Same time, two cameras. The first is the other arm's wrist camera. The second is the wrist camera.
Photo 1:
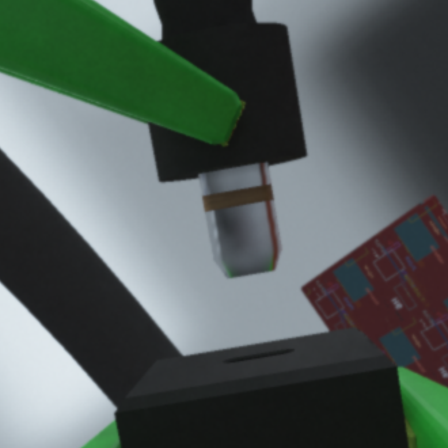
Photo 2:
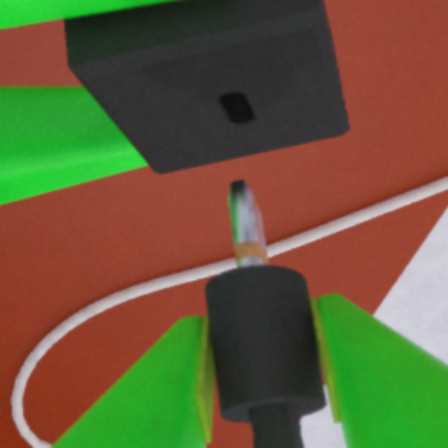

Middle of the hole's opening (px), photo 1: (258, 355)
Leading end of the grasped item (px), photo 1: (251, 274)
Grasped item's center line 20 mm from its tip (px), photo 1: (231, 159)
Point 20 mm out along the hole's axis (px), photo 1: (239, 246)
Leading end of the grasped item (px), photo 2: (242, 189)
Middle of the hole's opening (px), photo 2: (237, 110)
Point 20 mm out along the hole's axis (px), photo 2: (252, 212)
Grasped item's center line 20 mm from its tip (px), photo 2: (257, 296)
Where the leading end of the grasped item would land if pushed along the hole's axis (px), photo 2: (230, 114)
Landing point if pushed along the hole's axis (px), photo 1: (265, 356)
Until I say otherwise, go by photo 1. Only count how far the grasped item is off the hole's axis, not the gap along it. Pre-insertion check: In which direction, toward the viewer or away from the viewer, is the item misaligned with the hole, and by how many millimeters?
Toward the viewer, 1.5 mm
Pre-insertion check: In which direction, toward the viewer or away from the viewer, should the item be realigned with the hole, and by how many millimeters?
Away from the viewer, 1.5 mm
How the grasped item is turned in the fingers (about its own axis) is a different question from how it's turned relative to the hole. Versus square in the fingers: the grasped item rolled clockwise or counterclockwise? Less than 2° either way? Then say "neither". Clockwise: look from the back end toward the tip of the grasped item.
Counterclockwise
